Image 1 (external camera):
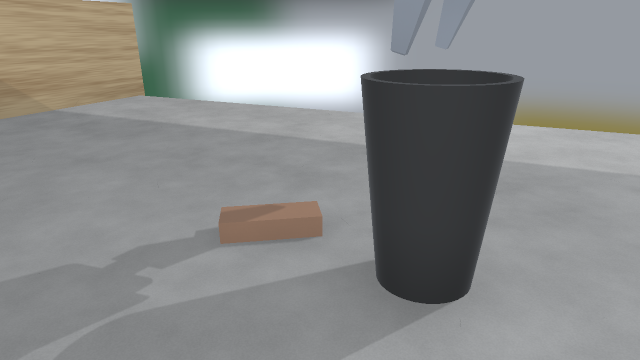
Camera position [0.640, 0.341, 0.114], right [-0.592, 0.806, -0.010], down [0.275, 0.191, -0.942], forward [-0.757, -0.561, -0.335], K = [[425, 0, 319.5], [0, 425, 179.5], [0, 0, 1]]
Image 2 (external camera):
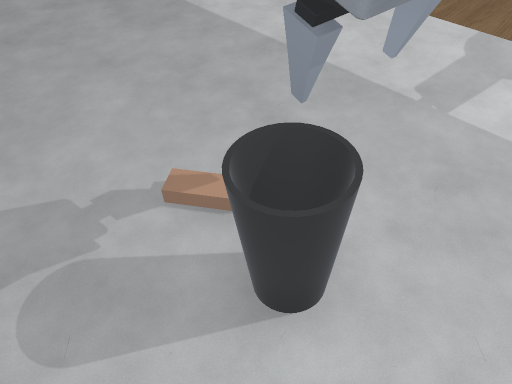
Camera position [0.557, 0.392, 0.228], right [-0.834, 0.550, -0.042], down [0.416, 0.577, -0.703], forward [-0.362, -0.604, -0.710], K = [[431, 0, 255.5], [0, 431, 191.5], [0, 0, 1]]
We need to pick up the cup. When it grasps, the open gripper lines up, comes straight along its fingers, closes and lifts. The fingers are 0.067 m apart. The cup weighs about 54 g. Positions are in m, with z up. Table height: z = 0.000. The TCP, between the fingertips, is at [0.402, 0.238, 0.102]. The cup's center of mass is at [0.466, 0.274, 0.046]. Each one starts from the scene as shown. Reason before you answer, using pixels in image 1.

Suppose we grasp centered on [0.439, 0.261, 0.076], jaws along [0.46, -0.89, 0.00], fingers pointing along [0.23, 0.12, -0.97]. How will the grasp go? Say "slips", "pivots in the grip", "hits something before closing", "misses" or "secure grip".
Open fingertips: [363, 108] and [502, 111]
Their height above the table: 0.076 m
Way in: clear.
The fingers overlap it by 0.019 m from their tips.
They meet a corner or a slope.
That's too steep for friction to hold.
Answer: slips

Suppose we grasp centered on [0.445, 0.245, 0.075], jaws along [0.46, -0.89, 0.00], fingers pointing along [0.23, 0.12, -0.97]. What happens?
Open fingertips: [331, 110] and [465, 112]
Their height above the table: 0.075 m
Way in: clear.
The fingers overlap it by 0.016 m from their tips.
They only catch its edge, so the first finger pushes it aside.
Answer: A finger catches its edge, and pushes it aside.
